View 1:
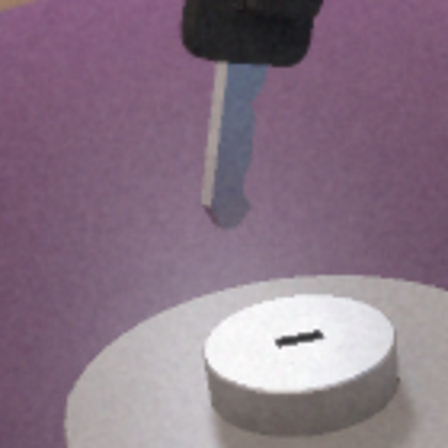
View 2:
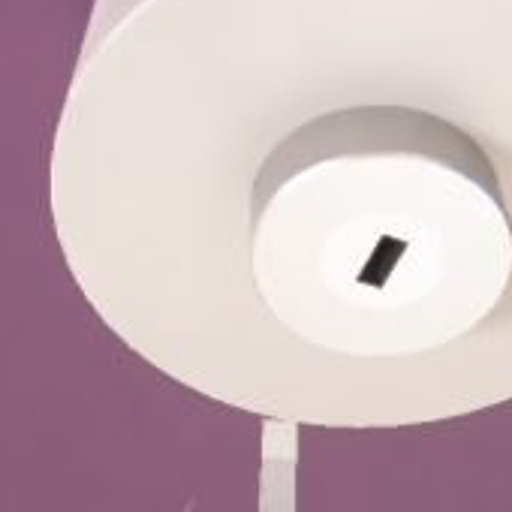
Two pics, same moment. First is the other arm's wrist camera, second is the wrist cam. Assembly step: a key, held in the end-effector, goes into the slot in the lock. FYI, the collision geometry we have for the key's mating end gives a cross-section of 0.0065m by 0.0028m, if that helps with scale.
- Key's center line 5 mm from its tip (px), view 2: [278, 475]
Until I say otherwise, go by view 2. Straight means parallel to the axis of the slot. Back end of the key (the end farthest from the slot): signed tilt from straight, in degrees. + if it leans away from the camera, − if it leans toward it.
-17°
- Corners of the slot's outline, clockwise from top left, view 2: [382, 232], [411, 241], [381, 289], [353, 280]
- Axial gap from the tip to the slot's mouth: 14.9 mm
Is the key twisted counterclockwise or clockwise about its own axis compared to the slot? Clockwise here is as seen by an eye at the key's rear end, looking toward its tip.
Counterclockwise
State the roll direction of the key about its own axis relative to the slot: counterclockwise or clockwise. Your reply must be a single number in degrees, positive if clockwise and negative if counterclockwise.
-21
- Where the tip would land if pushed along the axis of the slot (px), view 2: [277, 287]
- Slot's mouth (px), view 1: [299, 339]
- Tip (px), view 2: [279, 431]
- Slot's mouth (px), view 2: [382, 261]
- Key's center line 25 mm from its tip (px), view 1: [246, 44]
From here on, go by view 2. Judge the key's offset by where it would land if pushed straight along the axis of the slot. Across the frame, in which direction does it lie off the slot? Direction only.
left
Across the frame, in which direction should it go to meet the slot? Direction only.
right
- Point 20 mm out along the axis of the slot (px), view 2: [410, 462]
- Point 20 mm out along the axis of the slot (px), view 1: [285, 204]
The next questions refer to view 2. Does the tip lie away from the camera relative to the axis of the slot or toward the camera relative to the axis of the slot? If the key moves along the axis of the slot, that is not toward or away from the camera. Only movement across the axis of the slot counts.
Away
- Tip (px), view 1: [224, 226]
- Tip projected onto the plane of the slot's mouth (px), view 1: [236, 322]
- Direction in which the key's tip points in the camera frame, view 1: [-0.13, 0.95, 0.28]
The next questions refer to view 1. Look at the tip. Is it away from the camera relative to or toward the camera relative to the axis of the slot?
Away
